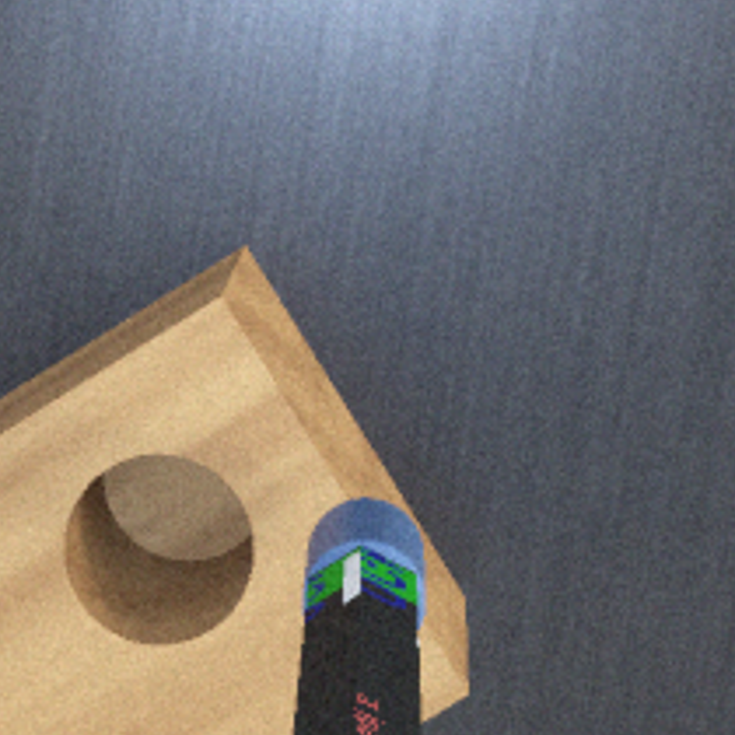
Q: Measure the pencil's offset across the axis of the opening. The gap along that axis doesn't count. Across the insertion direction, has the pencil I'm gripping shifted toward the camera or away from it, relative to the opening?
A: It has shifted toward the camera.

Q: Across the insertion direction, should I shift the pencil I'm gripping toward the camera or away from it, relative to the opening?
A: I should shift it away from the camera.

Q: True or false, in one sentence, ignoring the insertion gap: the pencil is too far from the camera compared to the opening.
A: False, it is not too far from the camera.

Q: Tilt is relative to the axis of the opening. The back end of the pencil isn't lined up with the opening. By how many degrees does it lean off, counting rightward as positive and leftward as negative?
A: +1.6°

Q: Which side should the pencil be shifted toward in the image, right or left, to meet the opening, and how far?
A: Left, 16.7 mm
